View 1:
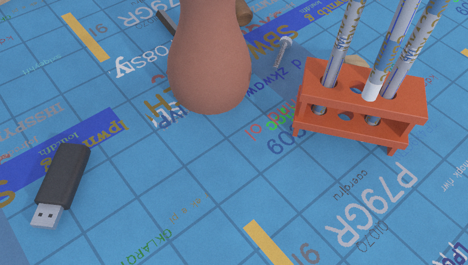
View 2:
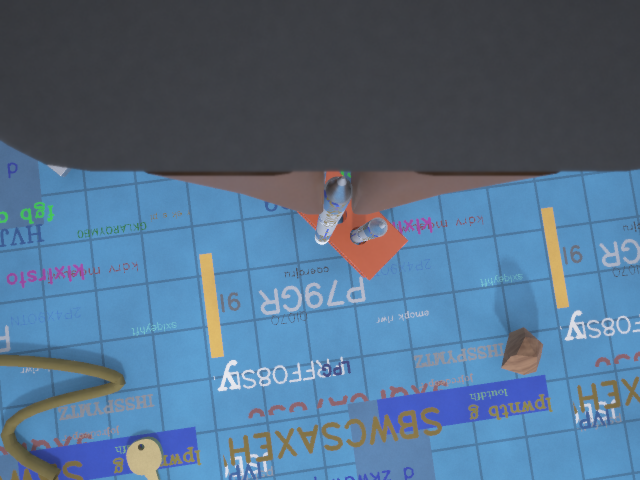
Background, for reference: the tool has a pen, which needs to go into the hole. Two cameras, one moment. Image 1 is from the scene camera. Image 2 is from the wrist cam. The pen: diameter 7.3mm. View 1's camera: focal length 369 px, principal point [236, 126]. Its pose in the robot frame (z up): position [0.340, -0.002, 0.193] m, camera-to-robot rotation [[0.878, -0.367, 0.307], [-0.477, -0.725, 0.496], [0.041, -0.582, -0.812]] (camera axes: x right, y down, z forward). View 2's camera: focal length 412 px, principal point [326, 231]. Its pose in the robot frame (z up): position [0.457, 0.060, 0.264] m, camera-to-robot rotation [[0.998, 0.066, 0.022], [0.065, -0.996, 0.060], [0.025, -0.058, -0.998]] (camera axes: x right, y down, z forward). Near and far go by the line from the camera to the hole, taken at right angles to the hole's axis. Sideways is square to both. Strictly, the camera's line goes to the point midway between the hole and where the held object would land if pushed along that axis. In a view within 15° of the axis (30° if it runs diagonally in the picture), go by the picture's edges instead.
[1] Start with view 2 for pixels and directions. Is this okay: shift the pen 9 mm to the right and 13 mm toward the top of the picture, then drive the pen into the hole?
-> No. Tilt the pen's top 3° toward the bottom of the picture, pivoting on its lower end. Then make that move, and slide it straight in.

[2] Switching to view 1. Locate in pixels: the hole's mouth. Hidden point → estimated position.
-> [357, 87]

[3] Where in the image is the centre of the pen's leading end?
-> [368, 97]

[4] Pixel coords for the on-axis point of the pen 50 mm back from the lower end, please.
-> [406, 10]

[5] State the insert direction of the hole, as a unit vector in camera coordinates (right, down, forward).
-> [-0.04, 0.58, 0.81]

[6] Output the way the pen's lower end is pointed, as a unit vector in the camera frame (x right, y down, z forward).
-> [-0.03, 0.63, 0.77]

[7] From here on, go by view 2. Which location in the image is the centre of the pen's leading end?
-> [321, 237]

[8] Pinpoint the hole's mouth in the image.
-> [337, 214]

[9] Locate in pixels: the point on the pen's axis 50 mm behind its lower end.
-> [326, 224]

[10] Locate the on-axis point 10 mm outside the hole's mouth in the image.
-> [338, 212]

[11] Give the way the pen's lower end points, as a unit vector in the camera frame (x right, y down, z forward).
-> [-0.05, 0.12, 0.99]

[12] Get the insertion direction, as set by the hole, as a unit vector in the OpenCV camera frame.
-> [-0.03, 0.06, 1.00]

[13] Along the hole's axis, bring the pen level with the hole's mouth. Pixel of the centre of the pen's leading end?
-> [321, 238]

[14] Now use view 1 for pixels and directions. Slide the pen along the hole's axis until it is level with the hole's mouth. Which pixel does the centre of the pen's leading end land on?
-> [362, 109]
